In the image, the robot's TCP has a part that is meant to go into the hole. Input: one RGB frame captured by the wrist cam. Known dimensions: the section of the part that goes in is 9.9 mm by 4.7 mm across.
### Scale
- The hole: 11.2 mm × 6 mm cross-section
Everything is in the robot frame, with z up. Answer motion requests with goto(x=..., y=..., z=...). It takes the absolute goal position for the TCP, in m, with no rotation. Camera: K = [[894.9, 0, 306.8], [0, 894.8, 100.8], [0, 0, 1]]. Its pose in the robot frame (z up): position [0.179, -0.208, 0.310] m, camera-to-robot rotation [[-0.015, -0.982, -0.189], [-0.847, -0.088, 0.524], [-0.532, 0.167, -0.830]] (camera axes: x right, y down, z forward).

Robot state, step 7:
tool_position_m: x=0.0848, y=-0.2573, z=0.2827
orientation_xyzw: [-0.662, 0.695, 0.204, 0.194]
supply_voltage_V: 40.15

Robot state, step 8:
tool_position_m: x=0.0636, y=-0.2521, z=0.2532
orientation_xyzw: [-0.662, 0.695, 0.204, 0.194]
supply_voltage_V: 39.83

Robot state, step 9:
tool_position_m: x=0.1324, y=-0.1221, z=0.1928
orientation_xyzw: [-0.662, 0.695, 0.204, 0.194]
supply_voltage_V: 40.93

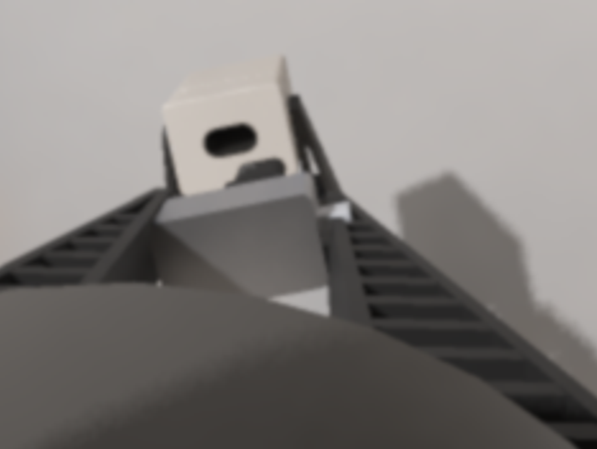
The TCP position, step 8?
x=0.0636, y=-0.2521, z=0.2532
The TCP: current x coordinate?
0.1324
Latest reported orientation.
[-0.662, 0.695, 0.204, 0.194]
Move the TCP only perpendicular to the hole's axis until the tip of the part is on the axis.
goto(x=0.1351, y=-0.1159, z=0.1967)
